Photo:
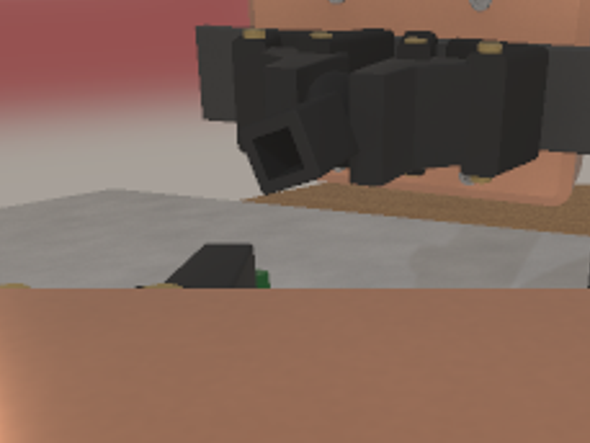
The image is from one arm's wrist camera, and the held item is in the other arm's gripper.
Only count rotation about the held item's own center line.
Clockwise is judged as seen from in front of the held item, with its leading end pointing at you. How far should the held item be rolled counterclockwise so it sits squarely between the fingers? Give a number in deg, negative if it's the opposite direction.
-22
